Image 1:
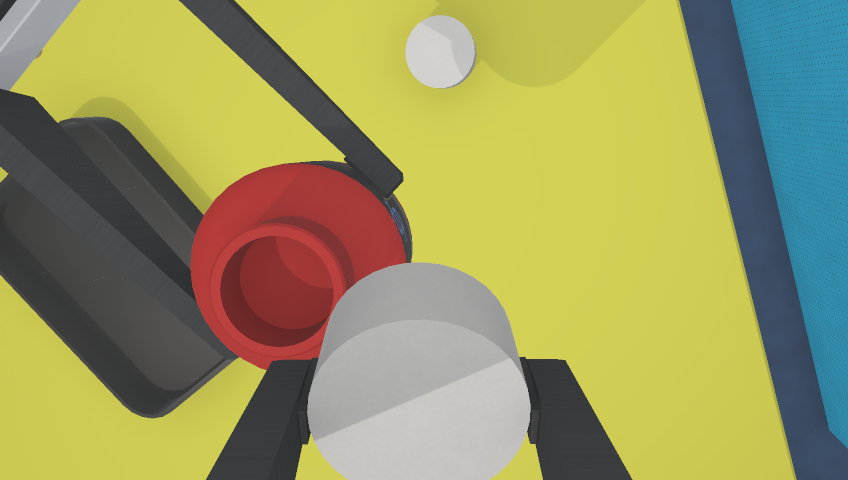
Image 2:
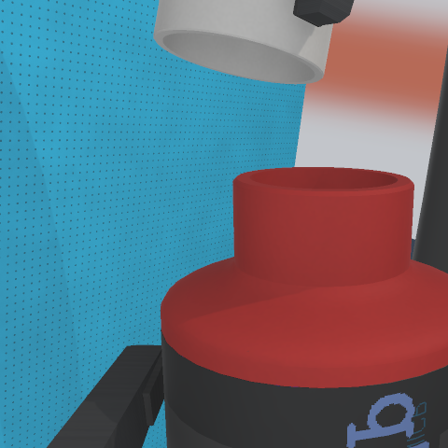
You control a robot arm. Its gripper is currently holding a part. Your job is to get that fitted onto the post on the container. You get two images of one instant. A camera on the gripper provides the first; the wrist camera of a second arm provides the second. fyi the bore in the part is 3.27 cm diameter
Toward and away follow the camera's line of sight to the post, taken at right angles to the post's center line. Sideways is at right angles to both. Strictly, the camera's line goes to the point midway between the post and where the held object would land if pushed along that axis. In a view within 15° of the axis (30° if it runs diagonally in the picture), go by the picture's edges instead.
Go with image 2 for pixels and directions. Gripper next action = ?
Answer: Tilt the part's back end 10.3° left and 10.2° towards the camera, pivoting on its leading end. Move the part 0.0161 m right and 0.0295 m towards the camera. Then slide it straight on.
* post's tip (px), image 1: (276, 292)
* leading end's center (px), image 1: (418, 346)
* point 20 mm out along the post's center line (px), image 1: (250, 315)
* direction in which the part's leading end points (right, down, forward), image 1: [-0.01, -0.40, 0.92]
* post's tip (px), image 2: (324, 177)
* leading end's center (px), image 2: (240, 60)
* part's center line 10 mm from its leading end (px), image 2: (248, 14)
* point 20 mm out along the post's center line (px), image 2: (325, 59)
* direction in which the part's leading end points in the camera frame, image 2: [-0.18, 0.98, 0.03]
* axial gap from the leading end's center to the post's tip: 0.0212 m
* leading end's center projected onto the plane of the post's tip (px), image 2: (242, 158)
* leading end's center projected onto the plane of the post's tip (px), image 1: (421, 316)
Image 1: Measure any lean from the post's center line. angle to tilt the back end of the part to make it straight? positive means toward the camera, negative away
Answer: +12.0°
